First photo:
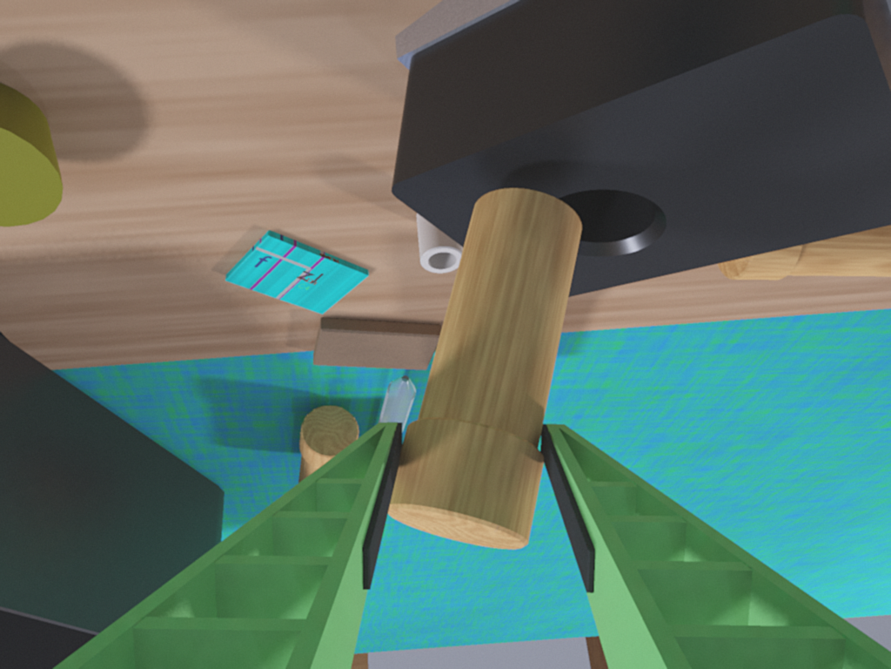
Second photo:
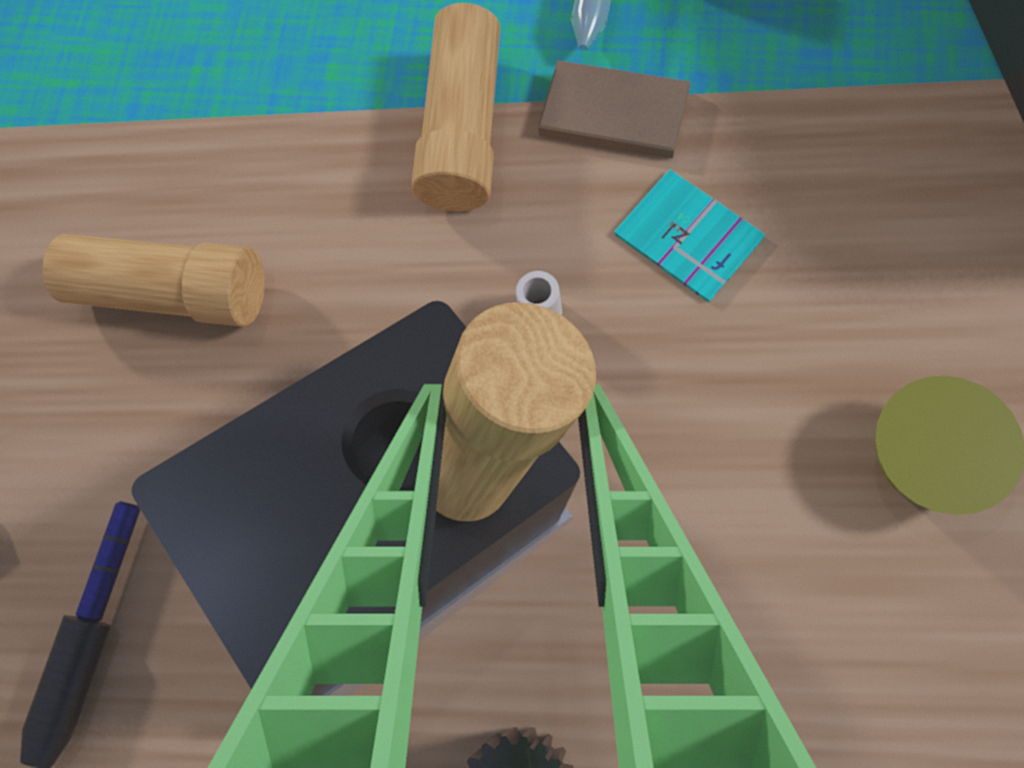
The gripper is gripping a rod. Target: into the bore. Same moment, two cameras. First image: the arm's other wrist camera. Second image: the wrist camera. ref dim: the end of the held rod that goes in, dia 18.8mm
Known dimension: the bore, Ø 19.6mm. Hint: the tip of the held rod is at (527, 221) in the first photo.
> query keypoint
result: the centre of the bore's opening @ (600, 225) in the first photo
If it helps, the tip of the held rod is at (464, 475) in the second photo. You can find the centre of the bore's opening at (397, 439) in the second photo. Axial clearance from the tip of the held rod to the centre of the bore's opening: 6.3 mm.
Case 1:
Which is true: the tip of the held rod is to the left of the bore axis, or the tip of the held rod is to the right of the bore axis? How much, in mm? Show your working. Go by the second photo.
Tip at (464, 475), bore at (397, 439)
Gap along the axis ≈ 6.3 mm
Pushed straight in, it lands at (463, 485)
Its miss has a component of 66.0 px to the right
Scale that way ≈ 4.8 px/mm
Offset = 66.0 / 4.8 = 13.8 mm
Final answer: 13.8 mm right

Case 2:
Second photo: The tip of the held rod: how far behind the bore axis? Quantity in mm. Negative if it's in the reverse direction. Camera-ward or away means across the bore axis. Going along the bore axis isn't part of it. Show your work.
The second photo: tip at (464, 475), bore at (397, 439)
The first photo: tip at (527, 221), bore at (600, 225)
Let g be the gap along the axis, d the offset away from the second photo's camera, and s the offset to the right in the second photo
s ≈ 13.8 mm
In the second photo it looks -8.5 mm out along the axis: 0.36 g + 0.93 d - 0.09 s = -8.5
In the first photo it looks -0.8 mm out along the axis: 0.85 g + 0.52 d - 0.06 s = -0.8
Solving: g = 6.3 mm, d = -10.2 mm
Final answer: -10.2

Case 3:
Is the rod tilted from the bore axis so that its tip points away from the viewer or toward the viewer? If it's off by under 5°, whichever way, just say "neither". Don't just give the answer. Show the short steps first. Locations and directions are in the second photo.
Tip at (464, 475)
50 mm back along its center line: (522, 373)
If it were straight, that would be at (476, 367)
The difference has a component of 4.4 px toward the viewer
At about 6.01 px/mm, that's 4.4 / 6.01 = 0.7 mm
Its rear end leans asin(0.7 / 50) = 1° that way, so its tip points away from the viewer
Final answer: neither
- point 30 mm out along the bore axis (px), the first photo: (597, 377)
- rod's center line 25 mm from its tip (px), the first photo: (496, 352)
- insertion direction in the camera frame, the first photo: [0.10, -0.92, 0.39]
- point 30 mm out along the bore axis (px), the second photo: (392, 379)
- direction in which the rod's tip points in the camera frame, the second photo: [-0.22, 0.40, 0.89]
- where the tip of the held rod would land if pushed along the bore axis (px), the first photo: (529, 190)

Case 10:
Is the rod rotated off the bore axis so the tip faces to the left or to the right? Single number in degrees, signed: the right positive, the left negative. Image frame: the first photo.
8

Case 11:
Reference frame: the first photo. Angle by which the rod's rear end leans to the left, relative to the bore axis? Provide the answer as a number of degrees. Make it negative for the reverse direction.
8
